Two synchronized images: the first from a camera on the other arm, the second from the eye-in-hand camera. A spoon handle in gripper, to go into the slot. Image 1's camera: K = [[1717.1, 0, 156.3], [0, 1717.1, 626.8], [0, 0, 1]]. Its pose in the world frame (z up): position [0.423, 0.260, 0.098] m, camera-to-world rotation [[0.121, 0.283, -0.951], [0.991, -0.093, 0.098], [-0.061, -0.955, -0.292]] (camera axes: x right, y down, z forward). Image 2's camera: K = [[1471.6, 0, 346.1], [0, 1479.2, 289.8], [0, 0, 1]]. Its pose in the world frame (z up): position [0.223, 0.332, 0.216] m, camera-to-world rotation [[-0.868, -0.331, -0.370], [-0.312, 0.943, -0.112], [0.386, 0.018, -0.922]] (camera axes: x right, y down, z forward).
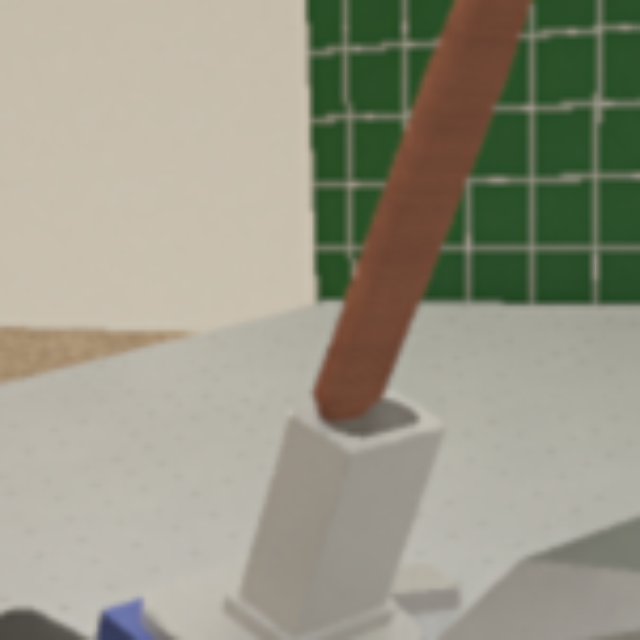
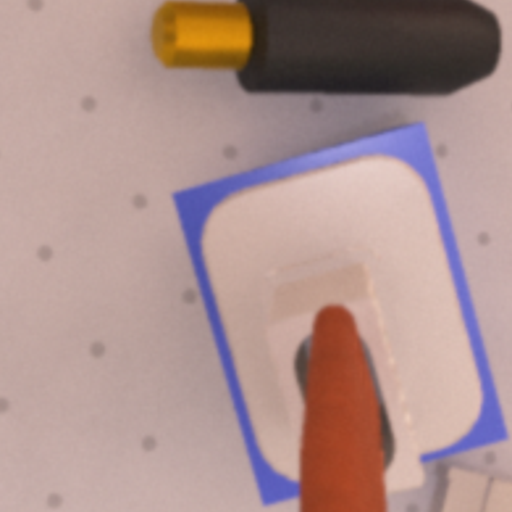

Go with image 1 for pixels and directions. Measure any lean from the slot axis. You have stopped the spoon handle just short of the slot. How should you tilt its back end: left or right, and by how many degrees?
Left, 3°
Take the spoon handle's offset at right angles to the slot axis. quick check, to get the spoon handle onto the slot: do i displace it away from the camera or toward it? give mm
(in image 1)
away from the camera, 3.7 mm
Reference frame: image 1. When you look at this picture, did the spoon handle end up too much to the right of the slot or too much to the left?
left
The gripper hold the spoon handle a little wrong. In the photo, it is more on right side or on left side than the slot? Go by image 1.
Left side
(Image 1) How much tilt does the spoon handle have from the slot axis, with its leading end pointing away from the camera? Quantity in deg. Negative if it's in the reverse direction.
-2
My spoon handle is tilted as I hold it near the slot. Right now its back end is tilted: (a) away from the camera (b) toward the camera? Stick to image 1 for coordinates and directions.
a
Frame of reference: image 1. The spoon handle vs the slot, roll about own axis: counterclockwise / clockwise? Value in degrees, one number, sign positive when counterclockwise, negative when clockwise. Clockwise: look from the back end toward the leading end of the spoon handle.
0
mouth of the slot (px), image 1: (370, 417)
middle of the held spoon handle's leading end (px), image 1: (340, 415)
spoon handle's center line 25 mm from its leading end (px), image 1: (393, 273)
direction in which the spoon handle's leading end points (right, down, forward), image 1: [-0.27, 0.81, 0.52]
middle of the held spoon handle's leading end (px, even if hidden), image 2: (346, 358)
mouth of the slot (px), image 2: (344, 406)
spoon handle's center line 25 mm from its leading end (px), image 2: (346, 414)
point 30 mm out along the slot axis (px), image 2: (348, 466)
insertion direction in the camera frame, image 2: [-0.01, -0.13, 0.99]
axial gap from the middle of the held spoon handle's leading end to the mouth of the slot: 0.4 mm
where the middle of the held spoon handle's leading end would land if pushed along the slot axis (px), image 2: (346, 358)
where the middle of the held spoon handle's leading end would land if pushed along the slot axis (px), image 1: (339, 417)
